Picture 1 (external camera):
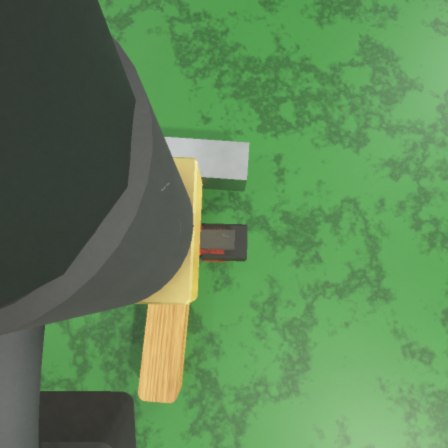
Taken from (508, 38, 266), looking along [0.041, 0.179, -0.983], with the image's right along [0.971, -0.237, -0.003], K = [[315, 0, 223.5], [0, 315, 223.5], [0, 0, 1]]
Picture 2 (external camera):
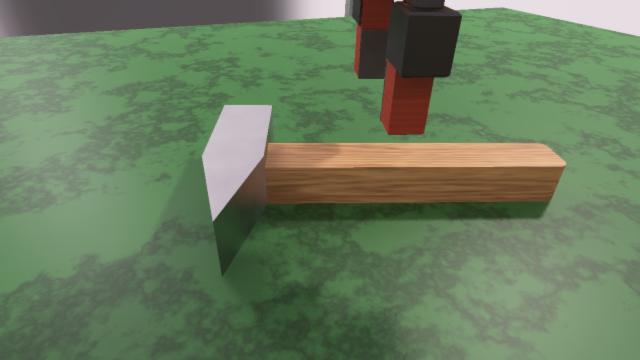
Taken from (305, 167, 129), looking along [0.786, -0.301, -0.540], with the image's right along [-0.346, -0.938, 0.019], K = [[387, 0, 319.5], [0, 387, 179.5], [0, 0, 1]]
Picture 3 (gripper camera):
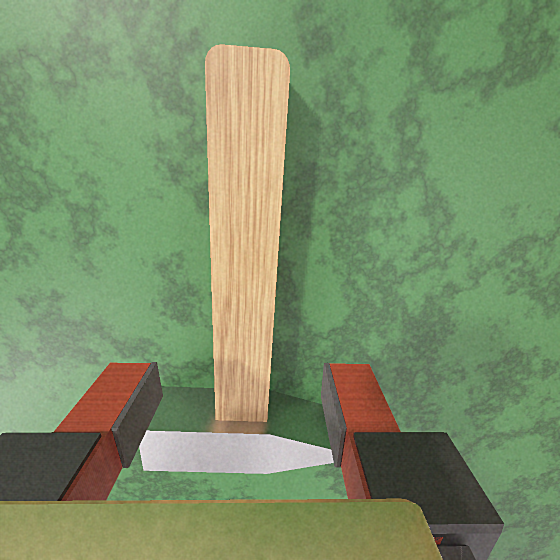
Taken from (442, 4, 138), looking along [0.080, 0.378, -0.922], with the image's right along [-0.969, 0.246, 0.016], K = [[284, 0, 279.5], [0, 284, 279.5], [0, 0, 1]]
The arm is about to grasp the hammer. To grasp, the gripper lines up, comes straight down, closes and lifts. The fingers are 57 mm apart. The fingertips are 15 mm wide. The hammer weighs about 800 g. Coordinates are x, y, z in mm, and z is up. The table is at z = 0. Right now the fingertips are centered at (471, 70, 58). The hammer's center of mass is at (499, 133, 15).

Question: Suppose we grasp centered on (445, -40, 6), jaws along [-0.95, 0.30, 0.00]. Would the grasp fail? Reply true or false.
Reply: true
